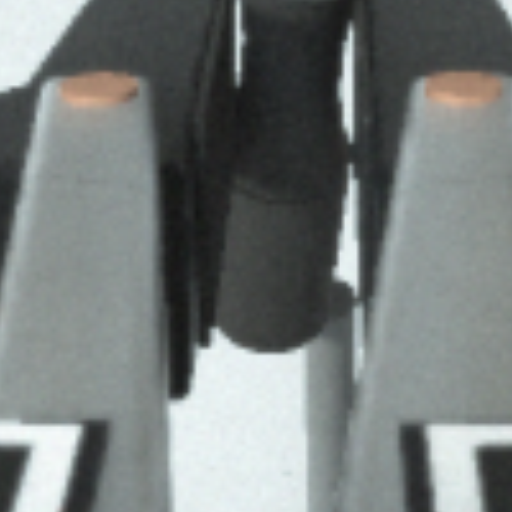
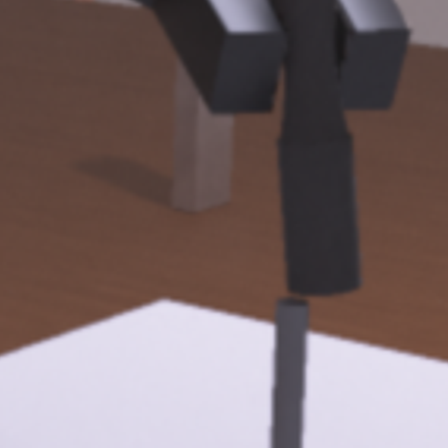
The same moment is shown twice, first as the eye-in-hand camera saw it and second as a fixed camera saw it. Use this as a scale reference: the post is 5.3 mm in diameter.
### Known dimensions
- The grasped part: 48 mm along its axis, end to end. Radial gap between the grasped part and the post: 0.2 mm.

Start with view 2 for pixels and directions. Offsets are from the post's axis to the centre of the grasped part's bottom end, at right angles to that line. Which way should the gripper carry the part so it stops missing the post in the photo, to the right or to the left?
It should carry it to the left.
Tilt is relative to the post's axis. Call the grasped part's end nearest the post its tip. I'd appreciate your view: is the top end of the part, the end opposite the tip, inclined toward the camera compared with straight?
No
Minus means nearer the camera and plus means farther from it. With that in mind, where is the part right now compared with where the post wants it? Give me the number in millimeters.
+4 mm
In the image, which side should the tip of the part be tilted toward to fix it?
Left
